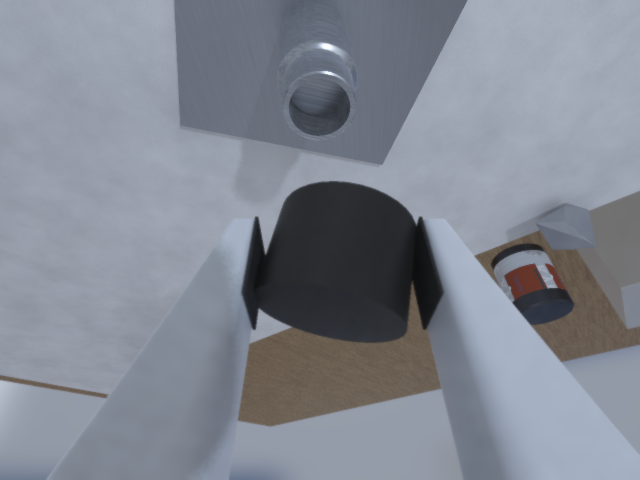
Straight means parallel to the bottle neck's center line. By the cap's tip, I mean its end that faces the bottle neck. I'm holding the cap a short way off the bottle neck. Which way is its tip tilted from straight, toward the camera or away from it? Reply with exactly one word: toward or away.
toward
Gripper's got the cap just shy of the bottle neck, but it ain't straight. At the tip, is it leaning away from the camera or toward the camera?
Toward
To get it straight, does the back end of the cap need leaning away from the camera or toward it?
Toward the camera
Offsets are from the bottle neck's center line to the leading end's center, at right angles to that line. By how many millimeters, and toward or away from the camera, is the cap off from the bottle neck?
9.3 mm toward the camera.
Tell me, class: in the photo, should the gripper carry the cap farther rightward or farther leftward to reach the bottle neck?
It should carry it farther leftward.
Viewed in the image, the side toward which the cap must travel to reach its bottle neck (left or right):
Left
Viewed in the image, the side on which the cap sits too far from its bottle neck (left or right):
Right
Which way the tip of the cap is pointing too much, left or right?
It points too much to the right.
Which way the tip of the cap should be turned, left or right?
It should be turned to the left.
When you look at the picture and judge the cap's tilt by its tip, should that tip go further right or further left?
The tip should go further left.
